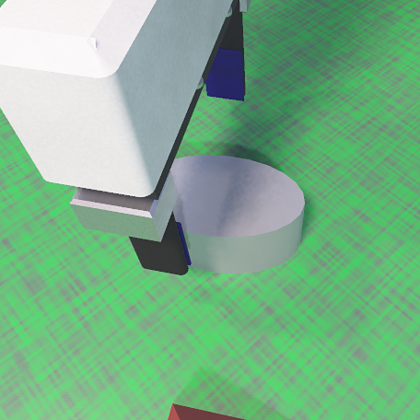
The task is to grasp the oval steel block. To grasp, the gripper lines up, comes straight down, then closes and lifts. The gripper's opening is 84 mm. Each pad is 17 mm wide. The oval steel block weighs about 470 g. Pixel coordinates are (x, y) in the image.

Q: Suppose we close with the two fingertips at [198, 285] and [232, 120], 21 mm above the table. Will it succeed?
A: Yes
